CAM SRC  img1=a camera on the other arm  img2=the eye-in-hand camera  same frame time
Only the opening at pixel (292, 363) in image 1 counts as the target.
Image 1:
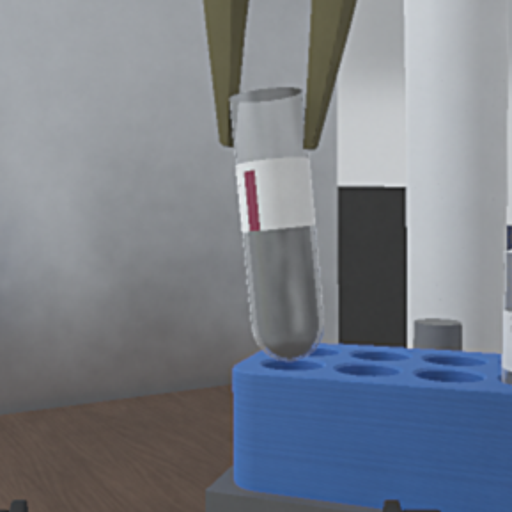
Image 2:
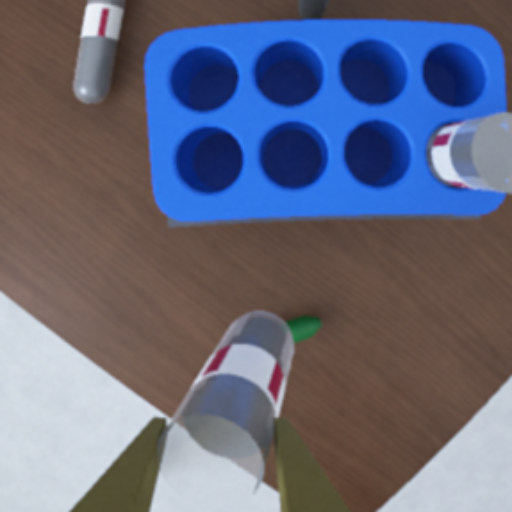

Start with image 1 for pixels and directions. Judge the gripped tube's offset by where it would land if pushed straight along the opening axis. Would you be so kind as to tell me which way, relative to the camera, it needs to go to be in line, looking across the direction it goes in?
Away from the camera
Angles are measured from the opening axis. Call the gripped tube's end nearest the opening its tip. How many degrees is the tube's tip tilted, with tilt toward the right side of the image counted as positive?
5°
